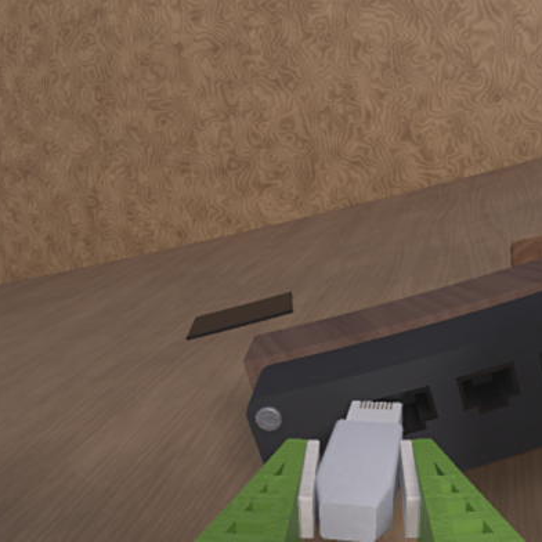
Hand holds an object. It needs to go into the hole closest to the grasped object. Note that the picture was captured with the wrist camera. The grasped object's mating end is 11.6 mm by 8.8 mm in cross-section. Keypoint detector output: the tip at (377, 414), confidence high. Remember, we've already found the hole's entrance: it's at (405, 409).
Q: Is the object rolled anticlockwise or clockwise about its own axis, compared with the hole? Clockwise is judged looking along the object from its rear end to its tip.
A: clockwise
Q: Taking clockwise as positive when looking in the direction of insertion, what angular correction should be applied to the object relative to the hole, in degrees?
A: -15°
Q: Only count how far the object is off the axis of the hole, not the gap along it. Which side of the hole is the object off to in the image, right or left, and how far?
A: Left, 6.7 mm
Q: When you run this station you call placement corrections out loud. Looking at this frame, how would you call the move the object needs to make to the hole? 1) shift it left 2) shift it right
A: 2
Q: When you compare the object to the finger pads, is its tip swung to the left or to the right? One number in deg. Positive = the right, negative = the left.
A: 8
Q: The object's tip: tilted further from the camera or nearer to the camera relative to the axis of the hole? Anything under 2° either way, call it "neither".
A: neither
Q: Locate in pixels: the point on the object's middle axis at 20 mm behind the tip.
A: (366, 455)
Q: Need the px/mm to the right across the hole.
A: 4.2
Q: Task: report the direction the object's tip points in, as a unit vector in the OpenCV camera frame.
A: [0.14, -0.05, 0.99]
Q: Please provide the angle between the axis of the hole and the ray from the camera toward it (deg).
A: 25
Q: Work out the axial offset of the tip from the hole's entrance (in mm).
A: 1.0
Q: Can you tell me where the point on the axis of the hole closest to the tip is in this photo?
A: (405, 411)
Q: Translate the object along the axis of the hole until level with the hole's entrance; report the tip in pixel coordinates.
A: (377, 412)
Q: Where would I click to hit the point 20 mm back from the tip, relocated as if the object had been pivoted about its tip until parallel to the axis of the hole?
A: (380, 453)
